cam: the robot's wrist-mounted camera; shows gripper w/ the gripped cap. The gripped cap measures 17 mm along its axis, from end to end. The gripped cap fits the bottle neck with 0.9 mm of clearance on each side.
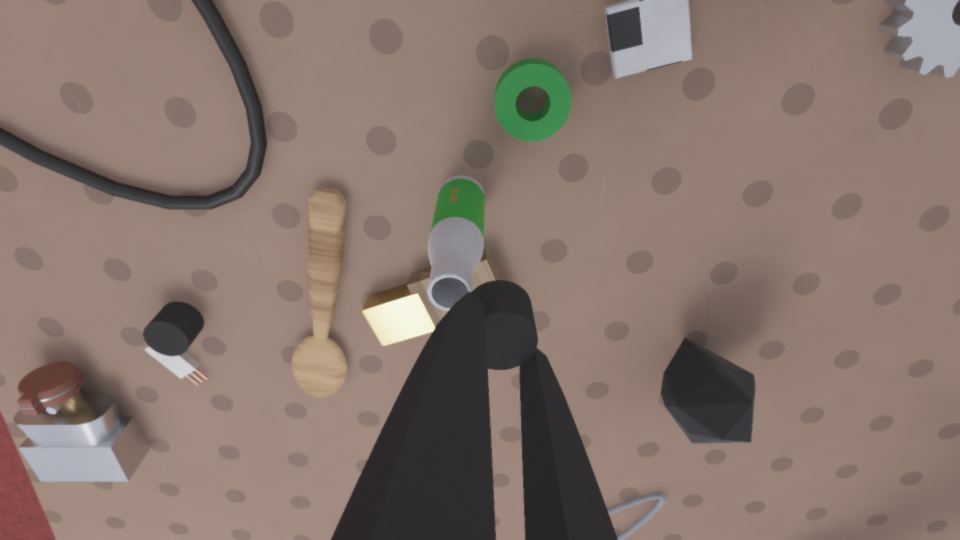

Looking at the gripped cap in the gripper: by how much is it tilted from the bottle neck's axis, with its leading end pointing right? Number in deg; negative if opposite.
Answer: -3
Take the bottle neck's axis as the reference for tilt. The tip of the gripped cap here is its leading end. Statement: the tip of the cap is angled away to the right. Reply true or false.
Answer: false
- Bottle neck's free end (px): [449, 293]
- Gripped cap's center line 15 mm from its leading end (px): [501, 338]
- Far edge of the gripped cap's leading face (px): [495, 334]
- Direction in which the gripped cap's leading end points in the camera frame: [-0.03, -0.51, 0.86]
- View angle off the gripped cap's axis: 35°
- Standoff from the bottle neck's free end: 5.5 mm
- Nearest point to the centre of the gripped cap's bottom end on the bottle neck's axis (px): [448, 303]
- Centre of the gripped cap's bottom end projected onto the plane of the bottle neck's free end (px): [498, 297]
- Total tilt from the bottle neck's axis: 3°
